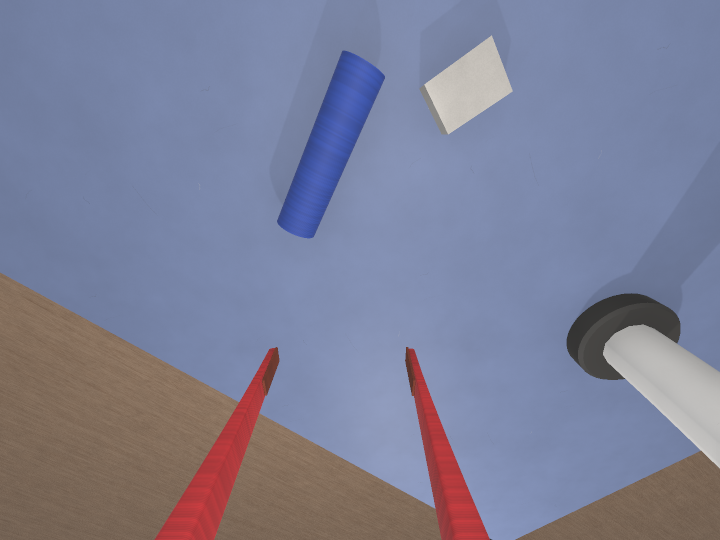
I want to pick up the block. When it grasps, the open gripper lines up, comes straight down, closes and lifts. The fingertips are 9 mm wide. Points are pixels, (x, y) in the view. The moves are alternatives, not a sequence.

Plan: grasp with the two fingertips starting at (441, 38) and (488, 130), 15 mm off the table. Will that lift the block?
Yes

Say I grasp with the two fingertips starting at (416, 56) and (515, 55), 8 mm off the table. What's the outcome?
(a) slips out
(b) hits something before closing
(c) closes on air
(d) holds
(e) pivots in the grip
a

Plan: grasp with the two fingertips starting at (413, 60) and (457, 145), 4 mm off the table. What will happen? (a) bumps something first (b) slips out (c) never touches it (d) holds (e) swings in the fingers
d

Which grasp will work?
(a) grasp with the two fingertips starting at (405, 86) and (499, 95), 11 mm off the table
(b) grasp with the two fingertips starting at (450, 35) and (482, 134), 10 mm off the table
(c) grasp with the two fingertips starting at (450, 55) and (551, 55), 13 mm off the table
(b)

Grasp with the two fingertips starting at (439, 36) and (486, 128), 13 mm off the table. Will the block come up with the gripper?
Yes.

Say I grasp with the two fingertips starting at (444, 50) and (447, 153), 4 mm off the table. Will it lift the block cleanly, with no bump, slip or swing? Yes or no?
Yes

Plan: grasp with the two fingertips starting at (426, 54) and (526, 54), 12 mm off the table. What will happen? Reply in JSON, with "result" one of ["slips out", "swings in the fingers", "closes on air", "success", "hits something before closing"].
{"result": "slips out"}

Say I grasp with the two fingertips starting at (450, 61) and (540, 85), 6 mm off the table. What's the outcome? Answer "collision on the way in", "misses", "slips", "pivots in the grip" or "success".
collision on the way in

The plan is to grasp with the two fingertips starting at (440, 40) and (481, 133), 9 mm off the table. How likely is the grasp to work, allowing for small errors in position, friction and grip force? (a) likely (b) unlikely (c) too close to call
a
